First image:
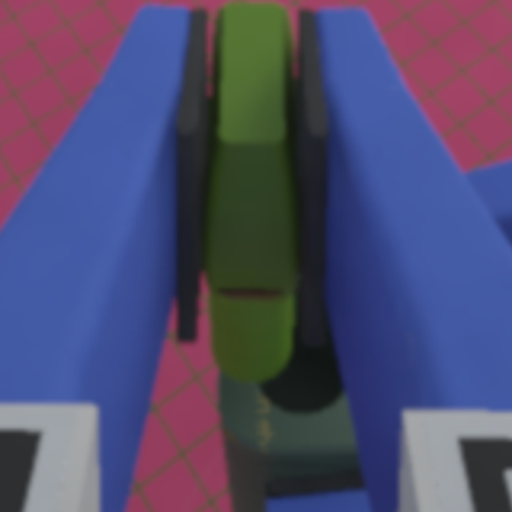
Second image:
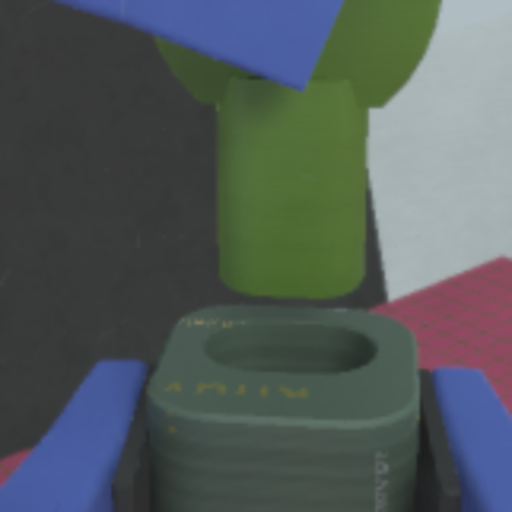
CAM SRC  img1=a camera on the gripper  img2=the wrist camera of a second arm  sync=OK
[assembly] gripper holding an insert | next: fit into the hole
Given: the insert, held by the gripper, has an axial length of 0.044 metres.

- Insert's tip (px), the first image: [250, 323]
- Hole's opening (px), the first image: [300, 342]
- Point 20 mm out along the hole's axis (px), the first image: [295, 241]
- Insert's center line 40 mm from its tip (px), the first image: [252, 93]
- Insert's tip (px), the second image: [291, 277]
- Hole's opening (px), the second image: [290, 345]
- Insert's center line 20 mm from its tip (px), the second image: [292, 91]
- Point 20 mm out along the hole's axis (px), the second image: [292, 151]
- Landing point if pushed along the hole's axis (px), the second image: [290, 320]
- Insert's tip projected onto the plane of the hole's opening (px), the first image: [252, 346]
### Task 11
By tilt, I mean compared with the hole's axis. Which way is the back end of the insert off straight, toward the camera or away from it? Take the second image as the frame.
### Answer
Toward the camera, by 3°.
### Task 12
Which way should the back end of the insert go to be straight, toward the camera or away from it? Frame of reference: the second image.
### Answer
Away from the camera, by 3°.
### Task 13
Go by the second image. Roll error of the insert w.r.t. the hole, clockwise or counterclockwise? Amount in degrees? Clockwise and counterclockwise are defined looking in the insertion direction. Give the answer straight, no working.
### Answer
0°
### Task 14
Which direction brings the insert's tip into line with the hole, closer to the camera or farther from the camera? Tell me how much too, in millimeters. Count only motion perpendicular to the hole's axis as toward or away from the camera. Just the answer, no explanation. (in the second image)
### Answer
Closer, 5.8 mm
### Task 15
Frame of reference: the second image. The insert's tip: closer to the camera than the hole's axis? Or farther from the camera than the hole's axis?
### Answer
Farther
